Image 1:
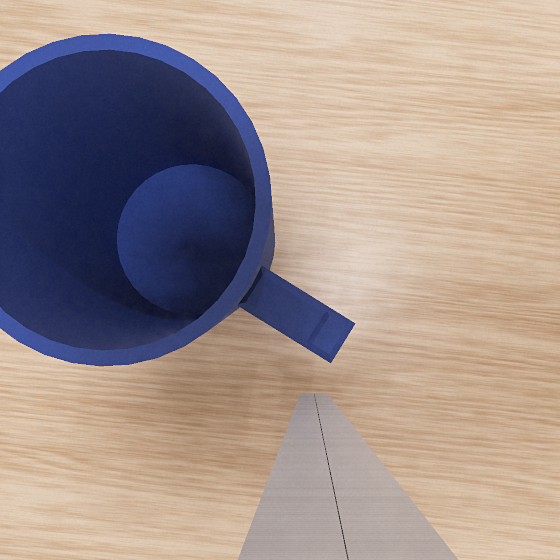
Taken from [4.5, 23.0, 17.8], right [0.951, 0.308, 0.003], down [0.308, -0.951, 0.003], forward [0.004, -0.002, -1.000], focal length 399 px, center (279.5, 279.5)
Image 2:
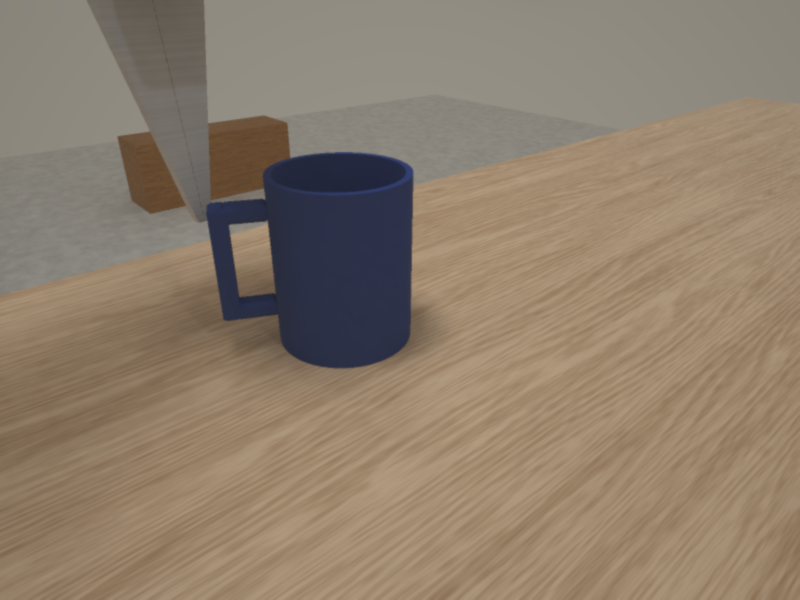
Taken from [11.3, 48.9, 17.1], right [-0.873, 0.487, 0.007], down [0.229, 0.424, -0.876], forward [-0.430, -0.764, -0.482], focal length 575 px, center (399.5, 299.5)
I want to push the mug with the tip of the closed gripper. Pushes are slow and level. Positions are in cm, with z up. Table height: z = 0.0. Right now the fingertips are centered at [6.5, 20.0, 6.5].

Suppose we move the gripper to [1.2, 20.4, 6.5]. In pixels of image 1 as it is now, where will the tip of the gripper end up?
[137, 329]

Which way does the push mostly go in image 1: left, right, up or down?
left

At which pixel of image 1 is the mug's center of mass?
[185, 239]

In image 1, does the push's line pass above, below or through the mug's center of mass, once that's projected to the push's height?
Below it

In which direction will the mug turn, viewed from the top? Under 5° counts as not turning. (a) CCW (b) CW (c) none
b

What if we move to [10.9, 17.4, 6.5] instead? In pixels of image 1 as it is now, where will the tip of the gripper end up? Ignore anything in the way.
[429, 534]

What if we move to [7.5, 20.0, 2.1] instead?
[326, 372]

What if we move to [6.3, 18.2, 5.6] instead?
[286, 442]

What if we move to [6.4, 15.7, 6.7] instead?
[262, 548]

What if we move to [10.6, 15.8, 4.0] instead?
[380, 529]

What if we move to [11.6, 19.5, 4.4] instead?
[447, 441]

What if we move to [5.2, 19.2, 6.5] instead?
[258, 413]

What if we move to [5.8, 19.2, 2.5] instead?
[278, 383]
